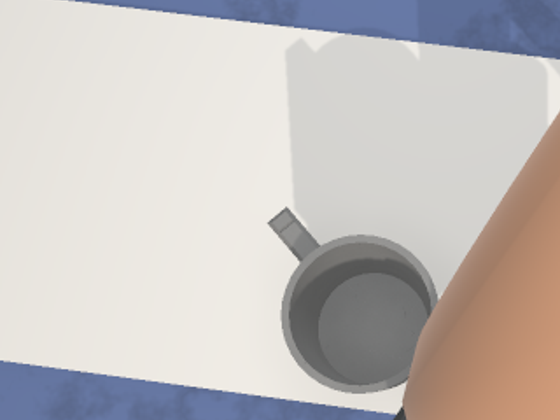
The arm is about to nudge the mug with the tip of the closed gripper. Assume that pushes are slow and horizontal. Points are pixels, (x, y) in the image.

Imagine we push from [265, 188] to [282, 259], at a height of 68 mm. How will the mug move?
It slides, and turns counterclockwise by about 15° (seen from above).
